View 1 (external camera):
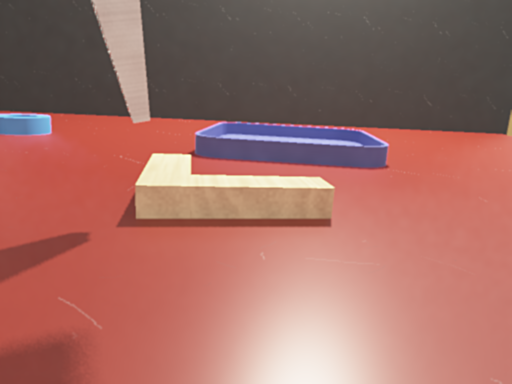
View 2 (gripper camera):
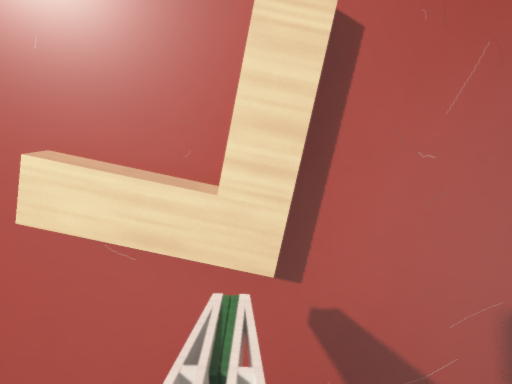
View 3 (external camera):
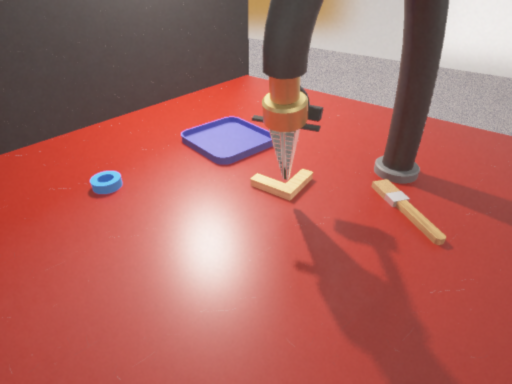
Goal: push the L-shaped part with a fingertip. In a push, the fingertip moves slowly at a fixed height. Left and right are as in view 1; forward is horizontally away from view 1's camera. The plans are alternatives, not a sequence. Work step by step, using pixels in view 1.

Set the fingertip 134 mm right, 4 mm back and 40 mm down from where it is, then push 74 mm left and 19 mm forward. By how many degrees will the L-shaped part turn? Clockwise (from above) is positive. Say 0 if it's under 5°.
Center of mass: [205, 187]
Path: [416, 217] to [264, 200]
Looking along the push, its line passes 1 mm left of the center of mass.
That leaves almost no lever to turn it.
Answer: 0

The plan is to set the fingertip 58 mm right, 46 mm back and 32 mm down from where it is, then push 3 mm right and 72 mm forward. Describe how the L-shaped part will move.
Center of mass: [205, 187]
Path: [263, 222] to [267, 182]
Looking along the push, its line passes 34 mm right of the center of mass.
Pushing on the right turns it counterclockwise.
Answer: It slides, and turns counterclockwise by about 30° (seen from above).

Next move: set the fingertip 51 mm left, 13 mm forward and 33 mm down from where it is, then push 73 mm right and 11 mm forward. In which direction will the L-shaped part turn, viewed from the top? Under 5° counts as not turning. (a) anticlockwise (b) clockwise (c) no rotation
Center of mass: [205, 187]
Path: [50, 178] to [194, 181]
Looking along the push, its line passes 2 mm left of the center of mass.
That leaves almost no lever to turn it.
Answer: c

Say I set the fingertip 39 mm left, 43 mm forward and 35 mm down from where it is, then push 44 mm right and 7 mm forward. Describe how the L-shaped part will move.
Center of mass: [205, 187]
Path: [96, 172] to [172, 173]
Looking along the push, its line passes 30 mm left of the center of mass.
Pushing on the left turns it clockwise.
Answer: It slides, and turns clockwise by about 10° (seen from above).

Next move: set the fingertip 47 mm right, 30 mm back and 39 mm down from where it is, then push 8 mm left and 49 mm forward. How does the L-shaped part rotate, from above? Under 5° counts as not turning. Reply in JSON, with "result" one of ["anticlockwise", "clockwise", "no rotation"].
Center of mass: [205, 187]
Path: [234, 225] to [225, 195]
Looking along the push, its line passes 10 mm right of the center of mass.
Pushing on the right turns it counterclockwise.
Answer: {"result": "anticlockwise"}

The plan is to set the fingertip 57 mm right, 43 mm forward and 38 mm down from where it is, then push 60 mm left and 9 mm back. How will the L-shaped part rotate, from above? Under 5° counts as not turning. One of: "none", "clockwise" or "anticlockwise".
Center of mass: [205, 187]
Path: [258, 185] to [154, 183]
Looking along the push, its line passes 15 mm right of the center of mass.
Pushing on the right turns it counterclockwise.
Answer: anticlockwise

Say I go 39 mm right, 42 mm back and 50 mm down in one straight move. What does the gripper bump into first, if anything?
Path of the gripper's tip: [141, 120] to [212, 259]
Height above the table: 44 mm to -6 mm
After 67 mm, a finger hits the table at [192, 238].
Answer: The table

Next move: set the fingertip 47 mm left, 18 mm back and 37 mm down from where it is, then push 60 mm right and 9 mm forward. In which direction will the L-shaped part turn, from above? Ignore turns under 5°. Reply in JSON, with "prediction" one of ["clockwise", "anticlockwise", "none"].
Center of mass: [205, 187]
Path: [25, 202] to [164, 203]
Looking along the push, its line passes 29 mm right of the center of mass.
Pushing on the right turns it counterclockwise.
Answer: {"prediction": "anticlockwise"}
